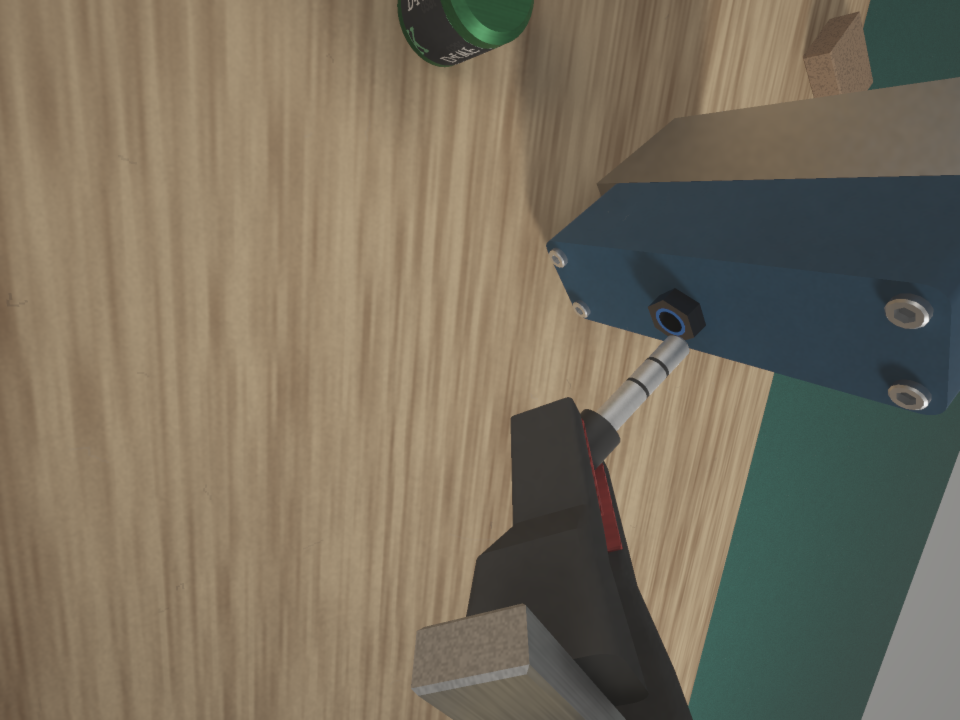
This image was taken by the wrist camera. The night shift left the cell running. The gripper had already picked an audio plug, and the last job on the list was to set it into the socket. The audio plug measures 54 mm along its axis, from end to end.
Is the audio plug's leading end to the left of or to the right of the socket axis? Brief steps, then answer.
Tip at (680, 343), socket at (670, 321)
Gap along the axis ≈ 5.0 mm
Pushed straight in, it lands at (692, 330)
Its miss has a component of 21.7 px to the right
Scale that way ≈ 4.06 px/mm
Offset = 21.7 / 4.06 = 5.3 mm
So: Right

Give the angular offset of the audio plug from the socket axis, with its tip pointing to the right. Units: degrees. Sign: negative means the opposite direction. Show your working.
Tip at (680, 343)
30 mm back along its center line: (601, 426)
If it were straight, that would be at (599, 425)
The difference has a component of 2.0 px to the right
At about 4.48 px/mm, that's 2.0 / 4.48 = 0.4 mm
Its back end leans asin(0.4 / 30) = 1° that way, so its tip points to the left
So: -1

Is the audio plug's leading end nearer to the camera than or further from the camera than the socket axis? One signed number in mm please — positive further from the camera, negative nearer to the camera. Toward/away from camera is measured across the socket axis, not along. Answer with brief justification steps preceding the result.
Tip at (680, 343), socket at (670, 321)
Gap along the axis ≈ 5.0 mm
Pushed straight in, it lands at (692, 330)
Its miss has a component of 8.4 px nearer to the camera
Scale that way ≈ 2.26 px/mm
Offset = 8.4 / 2.26 = 3.7 mm
So: -3.7

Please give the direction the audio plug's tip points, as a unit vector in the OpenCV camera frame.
[0.71, -0.65, 0.28]

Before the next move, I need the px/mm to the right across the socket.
4.0

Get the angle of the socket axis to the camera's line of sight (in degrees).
58°

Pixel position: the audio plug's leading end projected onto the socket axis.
(658, 334)
